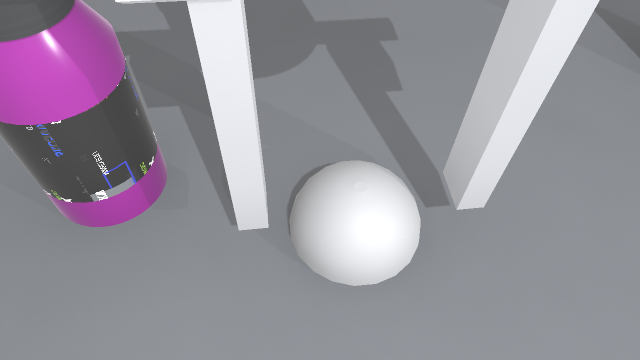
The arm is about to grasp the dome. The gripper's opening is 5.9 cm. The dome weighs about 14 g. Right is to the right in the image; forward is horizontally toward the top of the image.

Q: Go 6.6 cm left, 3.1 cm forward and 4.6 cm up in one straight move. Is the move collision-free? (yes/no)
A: no
